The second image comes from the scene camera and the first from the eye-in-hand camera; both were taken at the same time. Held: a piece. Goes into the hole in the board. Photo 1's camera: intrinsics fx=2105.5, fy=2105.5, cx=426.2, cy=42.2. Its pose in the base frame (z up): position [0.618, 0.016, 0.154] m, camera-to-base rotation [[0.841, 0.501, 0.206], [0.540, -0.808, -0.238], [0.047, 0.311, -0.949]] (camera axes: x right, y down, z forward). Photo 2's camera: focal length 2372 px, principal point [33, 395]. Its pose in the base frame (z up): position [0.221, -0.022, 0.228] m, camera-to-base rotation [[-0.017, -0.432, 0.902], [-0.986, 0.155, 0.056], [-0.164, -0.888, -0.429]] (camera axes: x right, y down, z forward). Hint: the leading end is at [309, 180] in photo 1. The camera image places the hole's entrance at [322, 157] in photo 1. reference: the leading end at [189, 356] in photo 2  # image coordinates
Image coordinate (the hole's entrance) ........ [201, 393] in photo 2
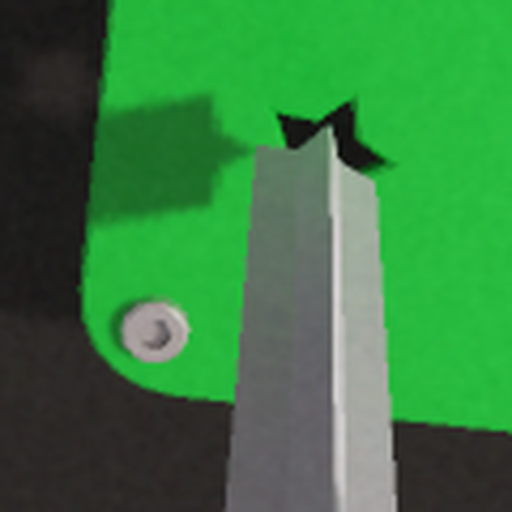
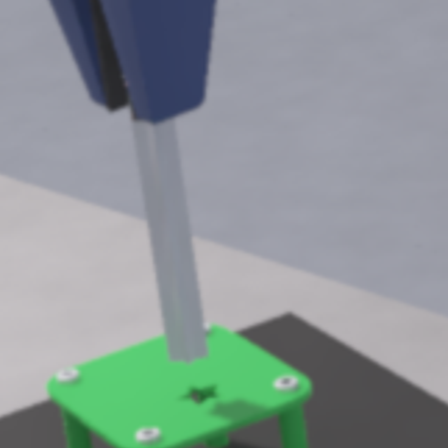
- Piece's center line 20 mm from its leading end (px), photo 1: [307, 317]
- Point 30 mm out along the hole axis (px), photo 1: [323, 357]
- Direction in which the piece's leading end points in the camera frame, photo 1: [-0.05, -0.31, 0.95]
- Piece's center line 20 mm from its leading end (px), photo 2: [175, 263]
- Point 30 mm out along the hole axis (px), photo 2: [180, 255]
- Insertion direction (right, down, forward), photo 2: [0.16, 0.89, 0.43]
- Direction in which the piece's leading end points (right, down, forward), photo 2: [0.16, 0.89, 0.43]
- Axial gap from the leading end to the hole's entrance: 0.92 cm
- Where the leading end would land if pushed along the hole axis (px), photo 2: [195, 398]
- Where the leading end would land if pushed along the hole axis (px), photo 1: [310, 129]
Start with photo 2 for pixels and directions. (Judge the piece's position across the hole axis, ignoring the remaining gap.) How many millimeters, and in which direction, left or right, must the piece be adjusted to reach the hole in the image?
1.2 mm, right
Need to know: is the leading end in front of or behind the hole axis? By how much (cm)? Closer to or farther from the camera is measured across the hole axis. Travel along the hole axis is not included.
In front, 0.18 cm
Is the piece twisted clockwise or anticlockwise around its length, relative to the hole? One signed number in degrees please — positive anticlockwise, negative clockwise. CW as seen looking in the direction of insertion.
7
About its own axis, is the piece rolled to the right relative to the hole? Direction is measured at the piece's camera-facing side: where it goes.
Yes
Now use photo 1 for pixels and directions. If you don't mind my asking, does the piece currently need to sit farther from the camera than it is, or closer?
farther
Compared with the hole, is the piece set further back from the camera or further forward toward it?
Further forward
